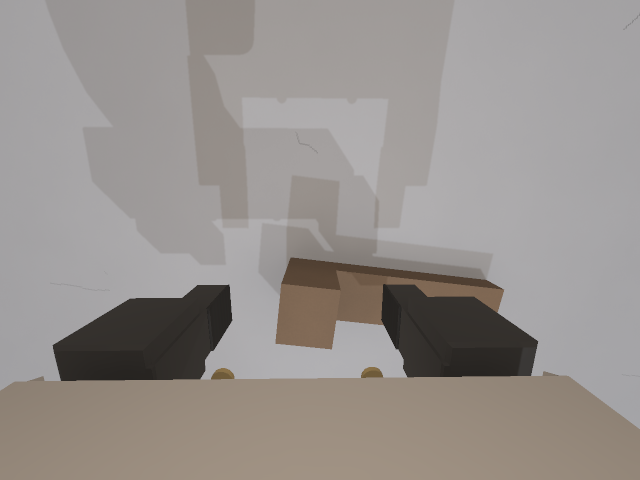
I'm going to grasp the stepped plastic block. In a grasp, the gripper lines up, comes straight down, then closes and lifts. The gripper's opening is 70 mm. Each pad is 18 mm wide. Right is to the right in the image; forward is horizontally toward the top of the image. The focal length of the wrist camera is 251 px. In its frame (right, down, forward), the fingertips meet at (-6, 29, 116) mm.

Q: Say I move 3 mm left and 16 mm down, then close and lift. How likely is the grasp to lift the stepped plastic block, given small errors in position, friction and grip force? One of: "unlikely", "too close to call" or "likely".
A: likely

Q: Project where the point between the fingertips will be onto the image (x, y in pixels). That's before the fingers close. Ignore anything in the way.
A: (302, 289)

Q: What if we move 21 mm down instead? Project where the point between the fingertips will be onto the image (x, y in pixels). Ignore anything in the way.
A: (308, 285)

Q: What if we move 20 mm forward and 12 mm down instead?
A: (307, 253)

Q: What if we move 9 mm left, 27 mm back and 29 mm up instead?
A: (282, 404)
